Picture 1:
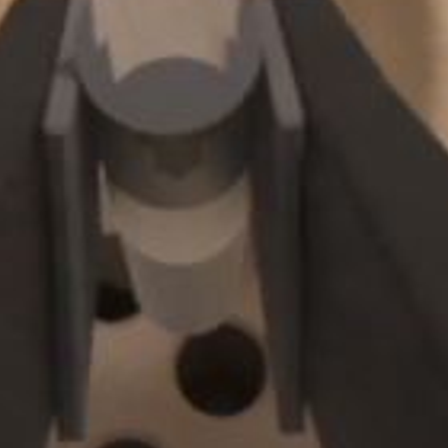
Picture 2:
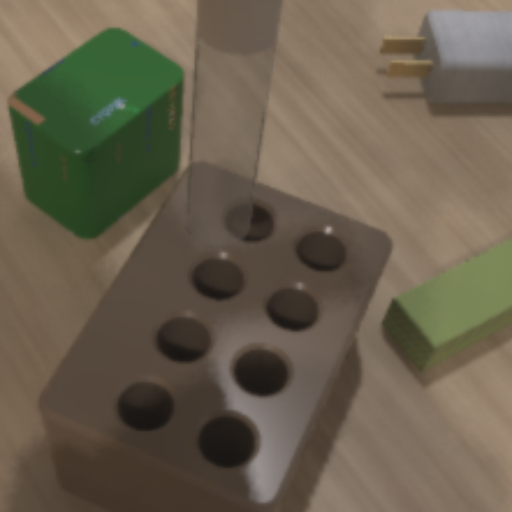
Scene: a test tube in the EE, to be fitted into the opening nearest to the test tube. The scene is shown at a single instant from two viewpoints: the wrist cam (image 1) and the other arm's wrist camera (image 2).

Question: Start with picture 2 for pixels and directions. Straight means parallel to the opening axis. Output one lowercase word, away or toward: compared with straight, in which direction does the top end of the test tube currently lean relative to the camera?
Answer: away

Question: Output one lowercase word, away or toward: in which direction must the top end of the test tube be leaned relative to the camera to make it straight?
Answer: toward

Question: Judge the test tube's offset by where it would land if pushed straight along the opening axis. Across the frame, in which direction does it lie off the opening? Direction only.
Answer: right
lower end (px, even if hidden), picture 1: (187, 281)
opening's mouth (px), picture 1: (220, 367)
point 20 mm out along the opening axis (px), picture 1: (223, 335)
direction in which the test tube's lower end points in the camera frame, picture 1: [0.01, 0.42, 0.91]
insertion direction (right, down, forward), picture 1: [0.00, 0.48, 0.87]
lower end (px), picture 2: (217, 226)
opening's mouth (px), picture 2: (183, 336)
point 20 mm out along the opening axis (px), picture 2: (187, 286)
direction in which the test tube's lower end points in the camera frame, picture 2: [-0.07, 0.51, 0.86]
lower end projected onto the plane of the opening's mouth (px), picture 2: (204, 338)
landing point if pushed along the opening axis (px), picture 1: (187, 356)
